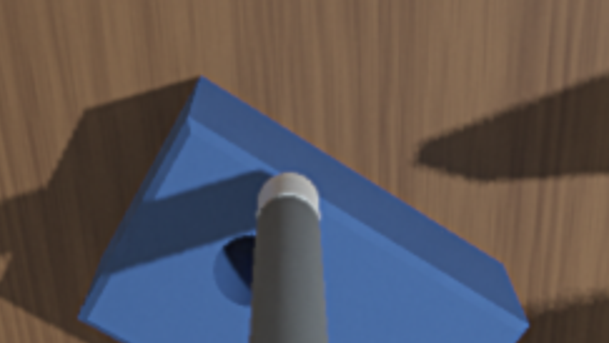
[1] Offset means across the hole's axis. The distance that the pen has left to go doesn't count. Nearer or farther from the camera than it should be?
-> nearer
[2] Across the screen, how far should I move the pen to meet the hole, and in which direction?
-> 5.0 mm to the left
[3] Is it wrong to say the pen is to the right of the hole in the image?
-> No
